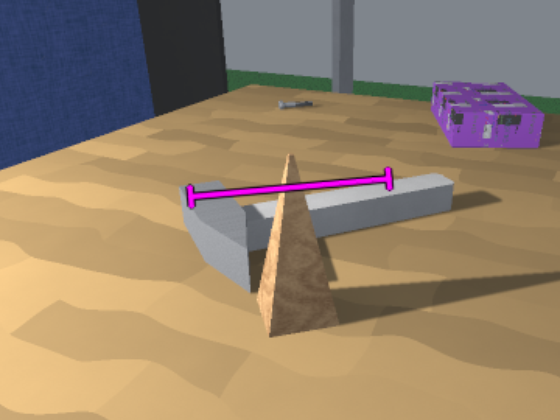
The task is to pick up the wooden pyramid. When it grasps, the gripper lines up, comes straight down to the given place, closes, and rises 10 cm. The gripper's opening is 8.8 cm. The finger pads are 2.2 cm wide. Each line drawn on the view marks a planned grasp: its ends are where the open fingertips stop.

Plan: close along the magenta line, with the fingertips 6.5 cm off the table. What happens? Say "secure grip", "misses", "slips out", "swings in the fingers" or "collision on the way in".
secure grip
